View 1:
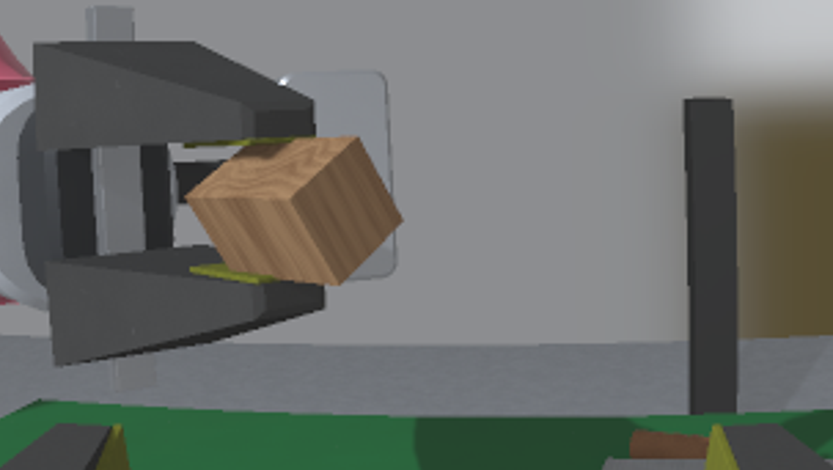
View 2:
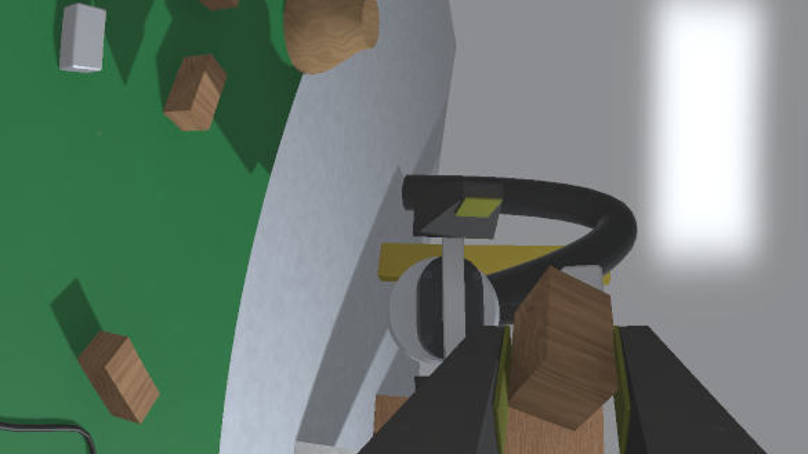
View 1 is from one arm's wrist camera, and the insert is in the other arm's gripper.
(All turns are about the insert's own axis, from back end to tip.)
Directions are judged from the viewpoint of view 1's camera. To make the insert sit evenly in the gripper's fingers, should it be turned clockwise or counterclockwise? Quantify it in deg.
Clockwise, 32°
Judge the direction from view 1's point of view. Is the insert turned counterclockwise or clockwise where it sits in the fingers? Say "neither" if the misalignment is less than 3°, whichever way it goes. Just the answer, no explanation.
Counterclockwise
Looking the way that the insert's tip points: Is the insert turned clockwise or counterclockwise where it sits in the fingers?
Clockwise
